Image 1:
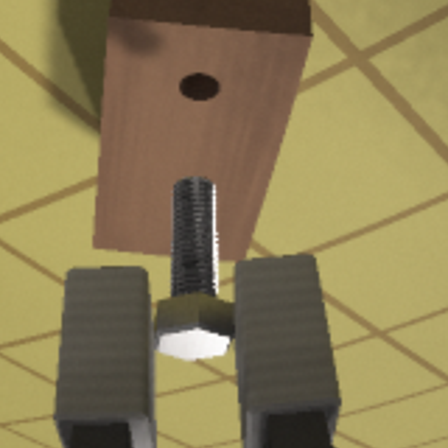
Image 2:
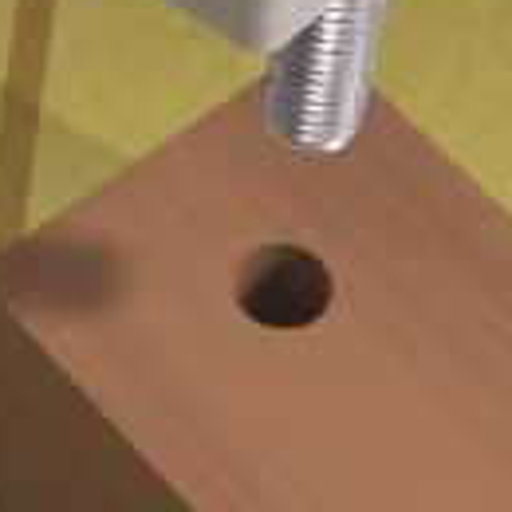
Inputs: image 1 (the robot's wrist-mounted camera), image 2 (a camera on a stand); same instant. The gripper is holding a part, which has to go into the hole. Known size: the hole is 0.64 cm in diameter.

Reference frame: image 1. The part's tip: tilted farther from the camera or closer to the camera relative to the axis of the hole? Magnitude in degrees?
0°

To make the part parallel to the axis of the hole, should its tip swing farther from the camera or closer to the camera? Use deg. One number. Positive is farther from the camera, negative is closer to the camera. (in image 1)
0

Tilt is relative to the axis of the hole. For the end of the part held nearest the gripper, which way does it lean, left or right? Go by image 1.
right

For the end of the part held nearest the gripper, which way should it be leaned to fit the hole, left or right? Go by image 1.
left
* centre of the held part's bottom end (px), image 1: (194, 187)
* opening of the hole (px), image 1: (199, 87)
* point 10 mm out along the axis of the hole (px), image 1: (196, 137)
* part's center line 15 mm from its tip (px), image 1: (193, 279)
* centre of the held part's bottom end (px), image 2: (310, 113)
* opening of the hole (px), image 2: (282, 286)
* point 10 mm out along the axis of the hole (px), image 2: (295, 197)
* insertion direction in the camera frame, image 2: [-0.03, 0.64, 0.77]
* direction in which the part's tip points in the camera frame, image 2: [-0.07, 0.66, 0.75]
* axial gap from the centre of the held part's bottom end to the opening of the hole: 18.9 mm
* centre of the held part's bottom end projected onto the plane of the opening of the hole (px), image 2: (284, 287)
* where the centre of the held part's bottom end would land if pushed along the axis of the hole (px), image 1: (199, 87)
